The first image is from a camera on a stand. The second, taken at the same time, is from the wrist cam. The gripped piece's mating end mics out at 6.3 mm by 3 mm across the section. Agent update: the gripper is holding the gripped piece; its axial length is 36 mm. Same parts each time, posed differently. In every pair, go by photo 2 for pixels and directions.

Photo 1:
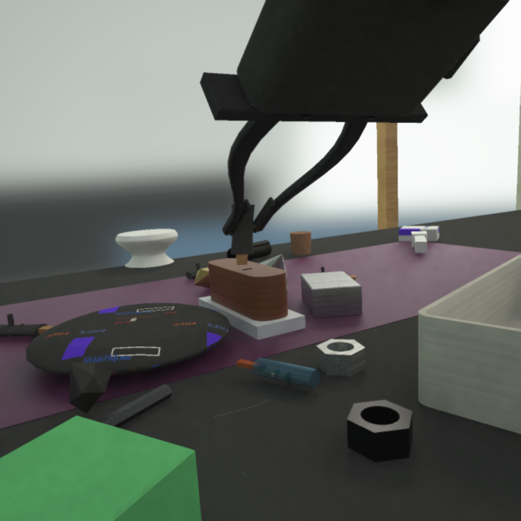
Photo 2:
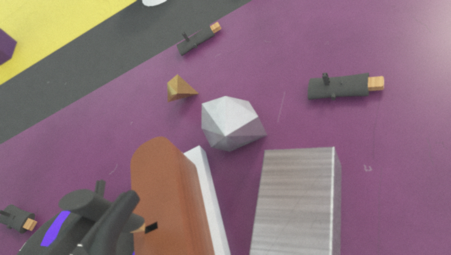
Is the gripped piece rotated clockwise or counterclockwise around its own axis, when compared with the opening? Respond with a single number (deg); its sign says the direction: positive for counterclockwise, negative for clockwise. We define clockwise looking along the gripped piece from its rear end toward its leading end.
-13
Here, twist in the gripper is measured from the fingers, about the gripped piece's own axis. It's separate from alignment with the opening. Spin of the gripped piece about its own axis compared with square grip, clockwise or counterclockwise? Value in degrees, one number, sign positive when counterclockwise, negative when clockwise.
-13
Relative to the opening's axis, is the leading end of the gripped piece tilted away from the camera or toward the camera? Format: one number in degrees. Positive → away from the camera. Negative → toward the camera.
6
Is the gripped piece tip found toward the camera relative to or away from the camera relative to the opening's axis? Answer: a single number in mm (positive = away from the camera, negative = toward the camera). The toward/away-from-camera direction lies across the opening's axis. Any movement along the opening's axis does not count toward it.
2.6

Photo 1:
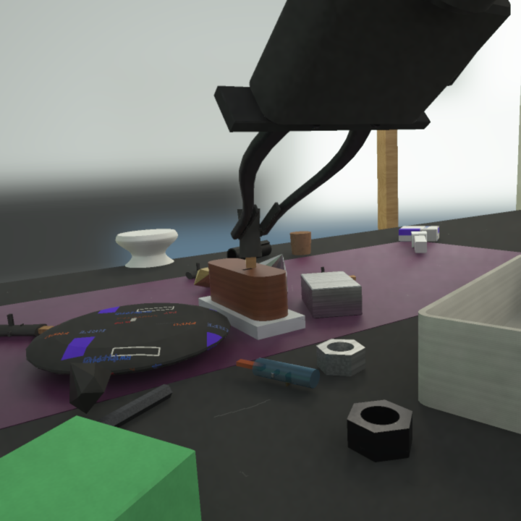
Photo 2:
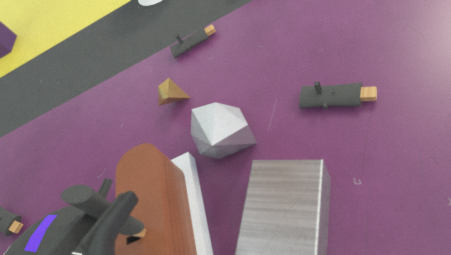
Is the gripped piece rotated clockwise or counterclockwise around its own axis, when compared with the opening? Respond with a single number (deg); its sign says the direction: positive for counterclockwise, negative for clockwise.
-26
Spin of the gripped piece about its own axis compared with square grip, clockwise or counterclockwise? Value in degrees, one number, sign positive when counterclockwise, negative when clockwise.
-26
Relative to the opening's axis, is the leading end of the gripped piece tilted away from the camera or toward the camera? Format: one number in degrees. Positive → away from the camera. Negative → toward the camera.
1
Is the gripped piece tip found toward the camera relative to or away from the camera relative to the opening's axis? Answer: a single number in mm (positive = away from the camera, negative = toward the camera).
-1.9

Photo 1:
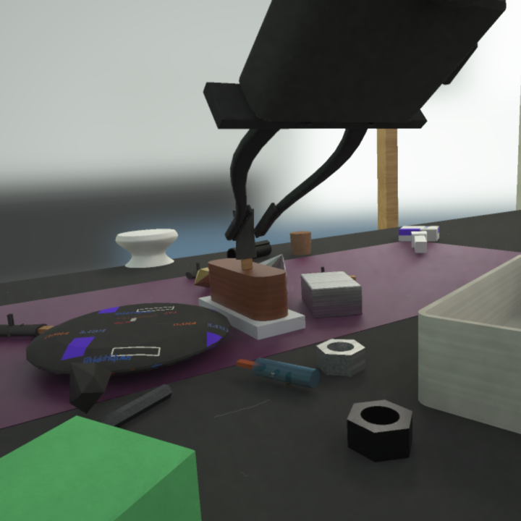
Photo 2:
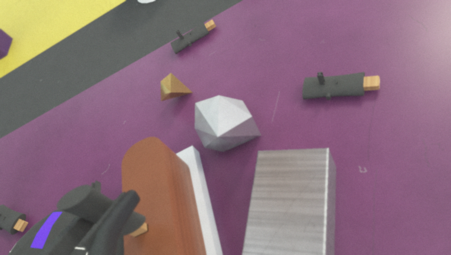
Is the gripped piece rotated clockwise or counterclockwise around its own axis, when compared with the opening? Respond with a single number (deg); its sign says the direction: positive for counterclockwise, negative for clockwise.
0
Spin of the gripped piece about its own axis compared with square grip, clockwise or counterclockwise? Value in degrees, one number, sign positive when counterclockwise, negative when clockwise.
0
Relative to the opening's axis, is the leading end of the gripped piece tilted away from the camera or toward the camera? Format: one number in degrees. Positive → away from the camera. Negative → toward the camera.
0
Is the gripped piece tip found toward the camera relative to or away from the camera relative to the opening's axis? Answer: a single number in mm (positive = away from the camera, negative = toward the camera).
0.0

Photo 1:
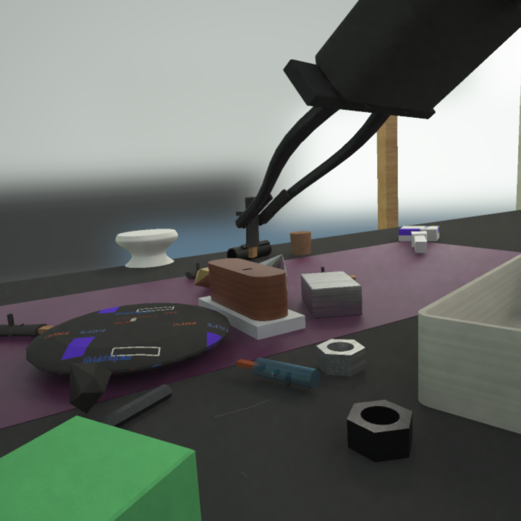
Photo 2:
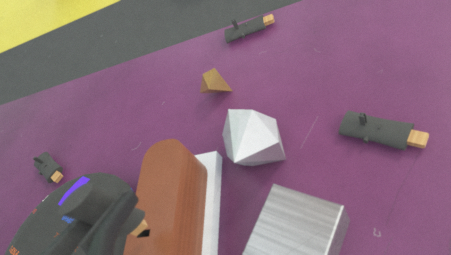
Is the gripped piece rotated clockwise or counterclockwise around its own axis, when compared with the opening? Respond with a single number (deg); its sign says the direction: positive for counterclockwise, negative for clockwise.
36
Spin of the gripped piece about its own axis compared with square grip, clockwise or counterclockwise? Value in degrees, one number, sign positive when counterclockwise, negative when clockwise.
19
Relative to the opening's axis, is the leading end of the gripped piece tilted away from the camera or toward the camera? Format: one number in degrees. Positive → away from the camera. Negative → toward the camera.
2
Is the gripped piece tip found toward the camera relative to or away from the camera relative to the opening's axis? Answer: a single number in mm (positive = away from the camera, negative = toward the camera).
-4.0
